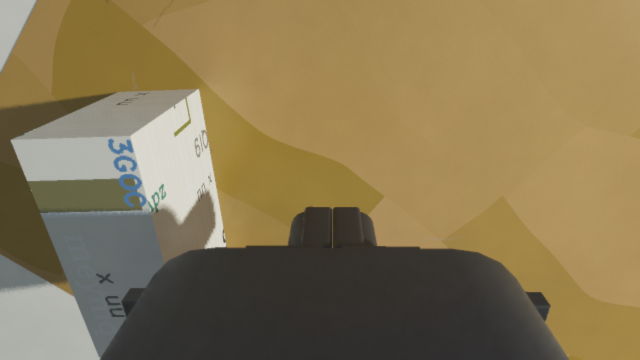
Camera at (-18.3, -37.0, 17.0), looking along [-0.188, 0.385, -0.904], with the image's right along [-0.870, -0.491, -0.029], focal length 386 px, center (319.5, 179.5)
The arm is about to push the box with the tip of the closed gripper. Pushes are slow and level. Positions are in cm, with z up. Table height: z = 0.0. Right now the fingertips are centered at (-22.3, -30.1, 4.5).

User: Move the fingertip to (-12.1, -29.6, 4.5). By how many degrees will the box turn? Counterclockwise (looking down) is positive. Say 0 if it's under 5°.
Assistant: 43

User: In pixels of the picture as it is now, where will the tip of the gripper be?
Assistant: (59, 107)

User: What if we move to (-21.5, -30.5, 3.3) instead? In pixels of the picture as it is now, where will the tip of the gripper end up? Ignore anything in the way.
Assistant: (319, 195)

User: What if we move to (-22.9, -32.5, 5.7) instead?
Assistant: (383, 203)

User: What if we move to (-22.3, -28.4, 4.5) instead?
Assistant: (309, 261)

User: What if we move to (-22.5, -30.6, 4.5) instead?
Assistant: (342, 221)

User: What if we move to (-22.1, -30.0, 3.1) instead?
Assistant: (326, 211)

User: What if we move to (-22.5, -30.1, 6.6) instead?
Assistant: (337, 265)

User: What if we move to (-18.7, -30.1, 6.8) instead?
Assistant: (231, 218)
